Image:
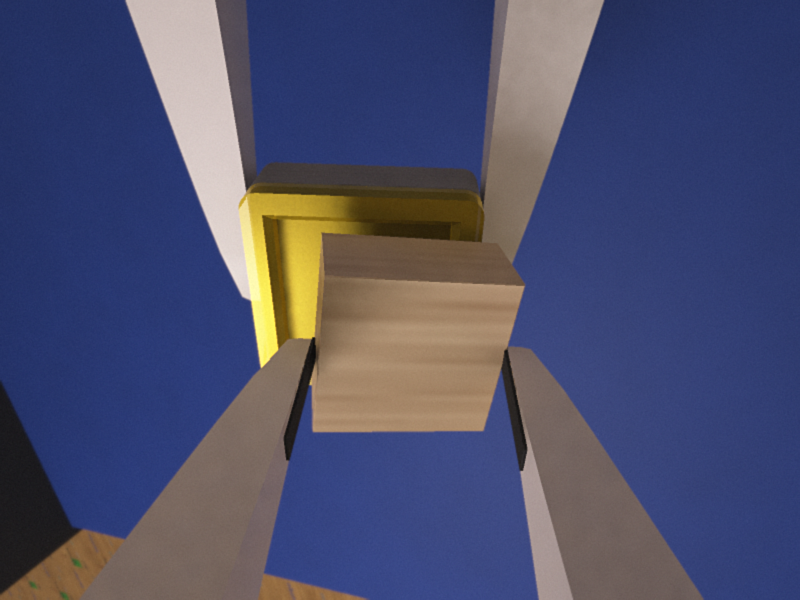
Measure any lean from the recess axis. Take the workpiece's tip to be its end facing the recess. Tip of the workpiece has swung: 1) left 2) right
1
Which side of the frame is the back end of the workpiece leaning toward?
Right
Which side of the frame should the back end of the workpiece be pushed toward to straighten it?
Left
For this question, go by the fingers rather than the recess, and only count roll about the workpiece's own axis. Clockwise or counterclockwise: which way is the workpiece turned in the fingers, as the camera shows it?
clockwise
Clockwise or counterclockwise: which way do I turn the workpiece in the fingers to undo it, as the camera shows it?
counterclockwise
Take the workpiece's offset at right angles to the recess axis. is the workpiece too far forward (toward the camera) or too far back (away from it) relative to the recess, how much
too far forward, 2.5 mm
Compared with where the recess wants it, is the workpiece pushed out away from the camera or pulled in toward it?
Pulled in
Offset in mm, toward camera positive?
2.5 mm
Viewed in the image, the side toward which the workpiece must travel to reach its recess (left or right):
Left
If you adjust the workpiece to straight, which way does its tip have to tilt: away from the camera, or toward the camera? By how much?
Toward the camera, 1.9 degrees
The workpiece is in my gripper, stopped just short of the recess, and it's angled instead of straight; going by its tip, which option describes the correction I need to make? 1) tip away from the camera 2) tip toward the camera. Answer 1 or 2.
2
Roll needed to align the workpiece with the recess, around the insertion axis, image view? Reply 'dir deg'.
ccw 6.5
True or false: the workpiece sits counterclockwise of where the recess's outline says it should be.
False.
